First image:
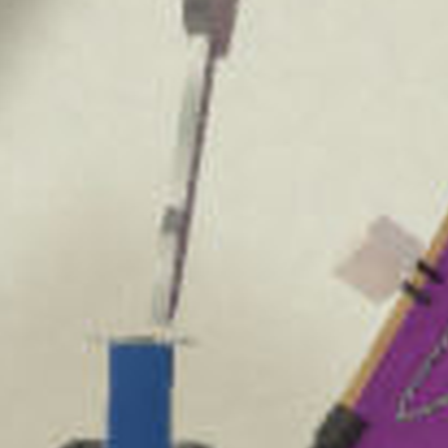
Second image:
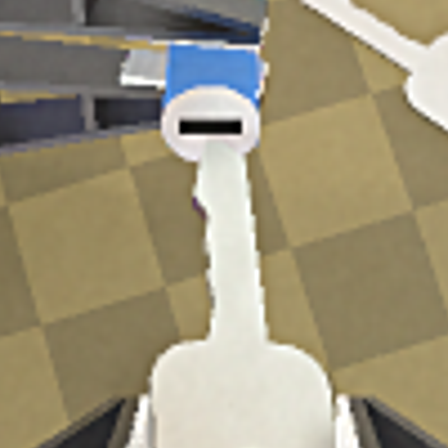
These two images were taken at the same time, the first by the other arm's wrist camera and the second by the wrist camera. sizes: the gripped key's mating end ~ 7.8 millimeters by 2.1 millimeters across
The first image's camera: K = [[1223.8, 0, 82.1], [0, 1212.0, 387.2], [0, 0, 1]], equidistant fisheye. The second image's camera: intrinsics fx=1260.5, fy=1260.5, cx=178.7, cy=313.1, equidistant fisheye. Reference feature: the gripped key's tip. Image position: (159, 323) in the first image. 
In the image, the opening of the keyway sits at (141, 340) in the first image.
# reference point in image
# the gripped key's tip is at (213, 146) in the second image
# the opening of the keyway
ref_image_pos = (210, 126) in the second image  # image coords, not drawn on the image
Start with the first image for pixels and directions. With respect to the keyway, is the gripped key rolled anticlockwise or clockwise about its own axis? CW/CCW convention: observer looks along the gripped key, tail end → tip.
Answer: clockwise
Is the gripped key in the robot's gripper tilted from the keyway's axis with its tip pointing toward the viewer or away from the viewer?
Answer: toward
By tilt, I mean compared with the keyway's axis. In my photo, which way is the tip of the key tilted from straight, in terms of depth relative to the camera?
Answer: Toward the camera
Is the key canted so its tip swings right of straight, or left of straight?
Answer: Left
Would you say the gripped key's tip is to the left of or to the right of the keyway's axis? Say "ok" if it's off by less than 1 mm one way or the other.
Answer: right
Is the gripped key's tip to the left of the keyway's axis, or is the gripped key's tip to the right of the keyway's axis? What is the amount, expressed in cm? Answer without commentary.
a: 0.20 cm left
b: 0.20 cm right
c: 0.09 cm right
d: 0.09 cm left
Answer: b
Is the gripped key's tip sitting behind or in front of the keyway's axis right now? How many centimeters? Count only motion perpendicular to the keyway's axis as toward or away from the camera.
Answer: behind, 0.04 cm
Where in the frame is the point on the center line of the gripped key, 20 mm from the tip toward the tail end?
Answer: (186, 154)
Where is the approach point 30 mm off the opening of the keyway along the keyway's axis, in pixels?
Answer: (147, 80)
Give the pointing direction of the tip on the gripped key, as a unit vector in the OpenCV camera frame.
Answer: [-0.16, 0.99, 0.01]
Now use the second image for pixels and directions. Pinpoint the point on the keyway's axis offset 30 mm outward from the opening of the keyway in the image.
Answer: (206, 282)
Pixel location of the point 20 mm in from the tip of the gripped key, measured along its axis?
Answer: (225, 260)
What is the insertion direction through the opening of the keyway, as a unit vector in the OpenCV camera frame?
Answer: [0.04, -0.74, 0.67]
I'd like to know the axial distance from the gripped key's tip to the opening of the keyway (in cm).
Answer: 0.19 cm
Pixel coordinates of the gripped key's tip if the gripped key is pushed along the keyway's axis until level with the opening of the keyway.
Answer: (213, 137)
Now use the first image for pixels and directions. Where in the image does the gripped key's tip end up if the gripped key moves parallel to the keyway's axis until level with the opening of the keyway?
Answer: (159, 340)
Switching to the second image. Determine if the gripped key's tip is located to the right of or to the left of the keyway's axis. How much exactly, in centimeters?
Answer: right, 0.04 cm
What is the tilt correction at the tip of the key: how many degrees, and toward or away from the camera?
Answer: 8° away from the camera
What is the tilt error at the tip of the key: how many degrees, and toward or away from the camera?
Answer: 8° toward the camera
